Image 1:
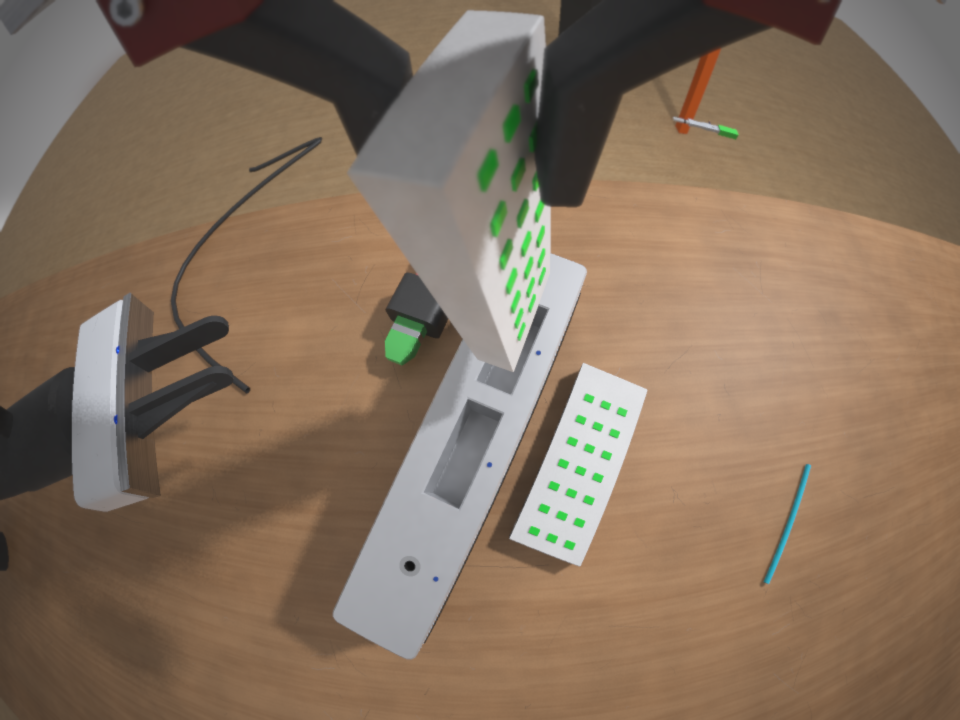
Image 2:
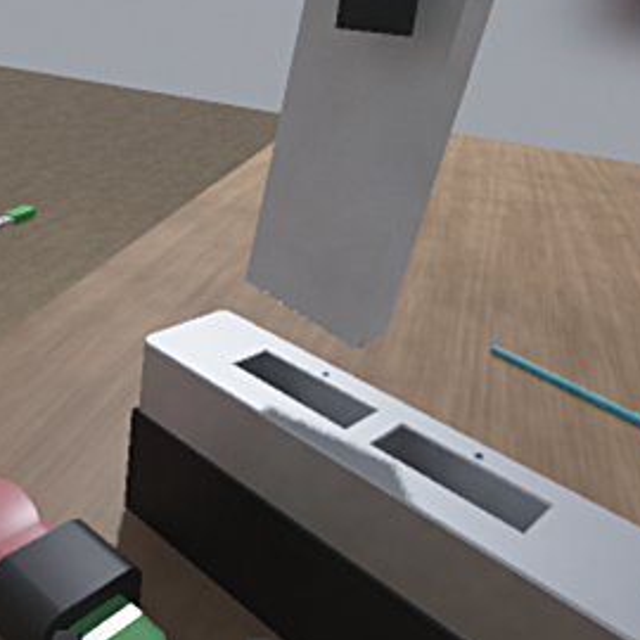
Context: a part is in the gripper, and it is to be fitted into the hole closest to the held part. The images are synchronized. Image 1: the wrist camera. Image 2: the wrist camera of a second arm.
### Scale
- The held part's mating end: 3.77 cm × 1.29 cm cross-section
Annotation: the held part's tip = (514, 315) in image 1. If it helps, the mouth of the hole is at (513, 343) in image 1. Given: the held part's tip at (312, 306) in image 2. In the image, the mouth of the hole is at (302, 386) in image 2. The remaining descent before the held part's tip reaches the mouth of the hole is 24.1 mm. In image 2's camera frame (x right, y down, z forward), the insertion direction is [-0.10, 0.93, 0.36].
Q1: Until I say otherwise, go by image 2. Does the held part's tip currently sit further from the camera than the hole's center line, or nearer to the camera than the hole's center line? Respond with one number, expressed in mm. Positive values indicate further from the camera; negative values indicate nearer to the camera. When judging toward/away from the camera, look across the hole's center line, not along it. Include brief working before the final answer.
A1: Image 2: lower end at (312, 306), hole at (302, 386)
Image 1: lower end at (514, 315), hole at (513, 343)
Let g be the gap along the axis, d the offset away from image 2's camera, and s the offset to the right in image 2
s ≈ -0.8 mm
In image 2 it looks 20.9 mm out along the axis: 0.87 g + 0.5 d = 20.9
In image 1 it looks -0.1 mm across the axis (right is positive): 0.97 d + 0.26 s = -0.1
Solving: g = 24.0 mm, d = 0.1 mm
Answer: 0.1
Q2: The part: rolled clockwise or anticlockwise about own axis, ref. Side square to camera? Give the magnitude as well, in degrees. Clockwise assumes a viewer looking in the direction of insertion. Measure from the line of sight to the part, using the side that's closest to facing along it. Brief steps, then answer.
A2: Across its lower end, its midline runs from (259, 274) to (371, 342)
Square to the camera, that would run from (244, 288) to (383, 326)
So it's rolled about 29° clockwise
Answer: 29° clockwise
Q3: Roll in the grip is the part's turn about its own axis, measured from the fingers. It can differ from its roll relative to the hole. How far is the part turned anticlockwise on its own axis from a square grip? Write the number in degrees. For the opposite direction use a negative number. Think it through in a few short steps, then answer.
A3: Across its lower end, its midline runs from (259, 274) to (371, 342)
Square in the fingers, that would run from (246, 284) to (382, 330)
So it's rolled about 22° clockwise
Answer: -22
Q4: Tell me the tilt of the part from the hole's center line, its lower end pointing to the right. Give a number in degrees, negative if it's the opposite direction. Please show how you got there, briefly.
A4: Lower end at (312, 306)
50 mm back along its center line: (360, 130)
If it were straight, that would be at (344, 121)
The difference has a component of 16.9 px to the right
At about 4.24 px/mm, that's 16.9 / 4.24 = 4.0 mm
Its top leans asin(4.0 / 50) = 5° that way, so its lower end points to the left
Answer: -5
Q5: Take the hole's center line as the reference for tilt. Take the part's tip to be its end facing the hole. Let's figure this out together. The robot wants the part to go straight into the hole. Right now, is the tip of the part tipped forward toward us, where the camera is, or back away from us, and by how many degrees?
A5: Back away from us, 7 degrees.
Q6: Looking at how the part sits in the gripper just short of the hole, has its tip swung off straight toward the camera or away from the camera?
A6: Its tip has swung 7° away from the camera.
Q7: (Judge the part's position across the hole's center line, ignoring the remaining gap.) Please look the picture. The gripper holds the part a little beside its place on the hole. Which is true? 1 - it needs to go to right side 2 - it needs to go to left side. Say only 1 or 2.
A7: 1
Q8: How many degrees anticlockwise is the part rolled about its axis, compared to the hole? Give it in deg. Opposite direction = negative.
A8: 2
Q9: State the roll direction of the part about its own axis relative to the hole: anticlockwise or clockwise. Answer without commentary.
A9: Anticlockwise
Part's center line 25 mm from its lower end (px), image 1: (508, 286)
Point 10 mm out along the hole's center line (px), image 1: (514, 333)
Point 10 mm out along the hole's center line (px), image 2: (307, 354)
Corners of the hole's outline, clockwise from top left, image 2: (233, 363), (266, 349), (376, 409), (344, 428)
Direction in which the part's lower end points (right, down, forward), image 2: [-0.16, 0.87, 0.47]
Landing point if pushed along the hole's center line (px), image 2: (299, 385)
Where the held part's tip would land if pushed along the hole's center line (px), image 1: (513, 341)
